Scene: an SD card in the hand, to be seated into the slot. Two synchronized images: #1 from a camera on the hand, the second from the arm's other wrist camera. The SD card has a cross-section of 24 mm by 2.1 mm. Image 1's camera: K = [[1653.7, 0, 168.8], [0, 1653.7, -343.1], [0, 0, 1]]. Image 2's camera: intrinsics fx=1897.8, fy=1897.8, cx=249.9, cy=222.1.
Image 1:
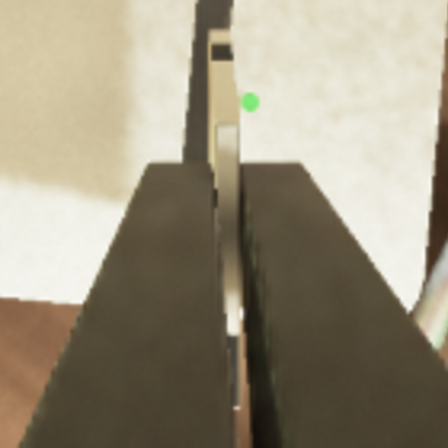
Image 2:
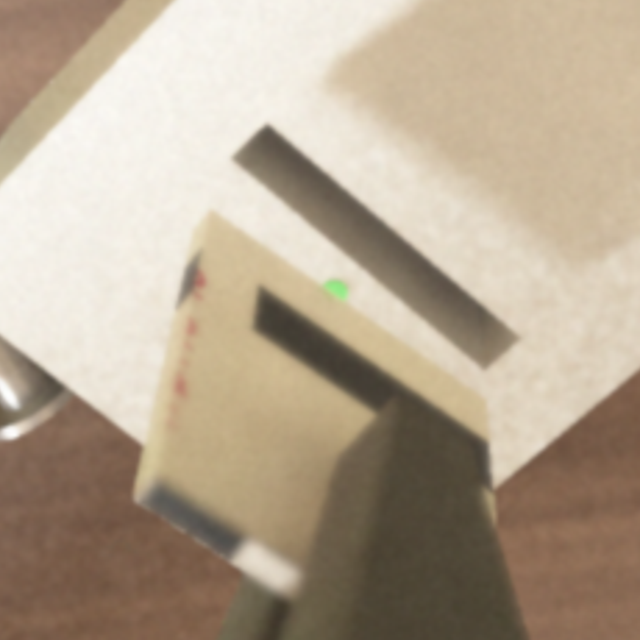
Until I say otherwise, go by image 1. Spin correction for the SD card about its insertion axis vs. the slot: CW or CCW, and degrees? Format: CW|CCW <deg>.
CW 5
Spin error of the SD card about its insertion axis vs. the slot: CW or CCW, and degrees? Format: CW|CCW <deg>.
CCW 5
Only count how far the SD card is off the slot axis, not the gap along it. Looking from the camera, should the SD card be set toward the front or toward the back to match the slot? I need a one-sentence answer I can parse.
It should be set toward the front.
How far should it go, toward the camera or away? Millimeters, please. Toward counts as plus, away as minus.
+2 mm
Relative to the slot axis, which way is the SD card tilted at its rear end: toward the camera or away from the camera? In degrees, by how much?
away, 1°
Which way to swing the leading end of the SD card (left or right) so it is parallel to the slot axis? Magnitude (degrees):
0°
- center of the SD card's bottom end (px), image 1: (220, 145)
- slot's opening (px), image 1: (206, 97)
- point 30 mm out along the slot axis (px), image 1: (210, 189)
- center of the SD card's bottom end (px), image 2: (342, 314)
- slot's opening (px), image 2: (378, 249)
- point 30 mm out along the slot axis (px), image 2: (375, 483)
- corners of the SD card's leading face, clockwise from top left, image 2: (211, 207), (486, 398), (467, 417), (193, 228)
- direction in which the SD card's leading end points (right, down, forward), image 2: [0.07, -0.45, 0.89]
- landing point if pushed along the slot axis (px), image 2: (345, 246)
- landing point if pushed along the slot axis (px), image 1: (218, 117)
